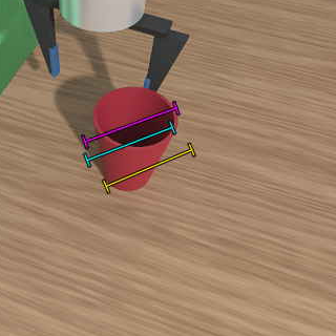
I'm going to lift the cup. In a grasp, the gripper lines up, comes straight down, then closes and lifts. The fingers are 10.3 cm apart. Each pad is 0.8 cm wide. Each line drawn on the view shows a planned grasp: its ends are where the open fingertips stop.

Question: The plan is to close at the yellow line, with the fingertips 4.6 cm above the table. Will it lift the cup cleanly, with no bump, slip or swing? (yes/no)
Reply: no
